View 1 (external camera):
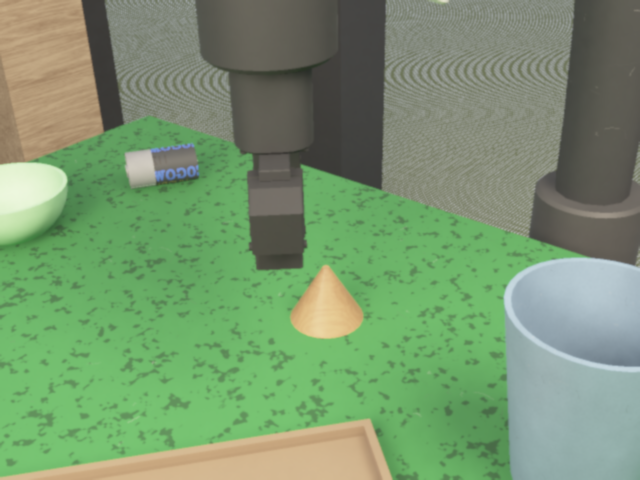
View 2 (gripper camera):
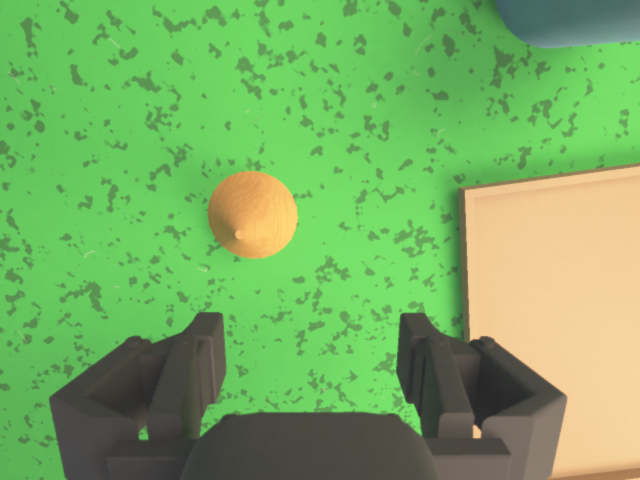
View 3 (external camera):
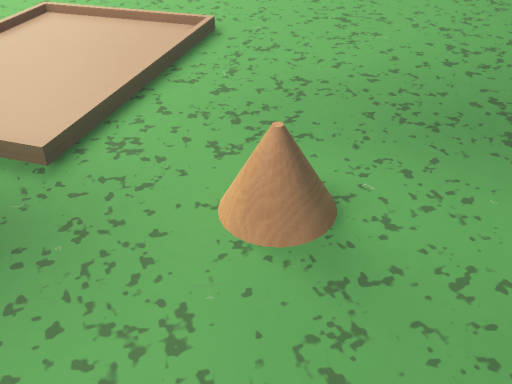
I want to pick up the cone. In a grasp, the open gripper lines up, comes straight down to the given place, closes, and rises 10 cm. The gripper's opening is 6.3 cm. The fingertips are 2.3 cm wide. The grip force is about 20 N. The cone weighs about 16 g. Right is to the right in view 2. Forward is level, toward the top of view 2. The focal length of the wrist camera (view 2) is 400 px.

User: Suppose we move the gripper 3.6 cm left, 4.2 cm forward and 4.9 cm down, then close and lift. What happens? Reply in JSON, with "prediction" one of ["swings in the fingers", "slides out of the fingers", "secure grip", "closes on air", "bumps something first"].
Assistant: {"prediction": "slides out of the fingers"}

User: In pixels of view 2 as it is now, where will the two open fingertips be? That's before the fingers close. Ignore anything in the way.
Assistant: (162, 204) and (302, 205)

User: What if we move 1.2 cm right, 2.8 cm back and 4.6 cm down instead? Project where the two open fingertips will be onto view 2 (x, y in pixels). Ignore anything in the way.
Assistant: (273, 345) and (400, 345)

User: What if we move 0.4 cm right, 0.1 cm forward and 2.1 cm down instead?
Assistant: (246, 314) and (397, 314)
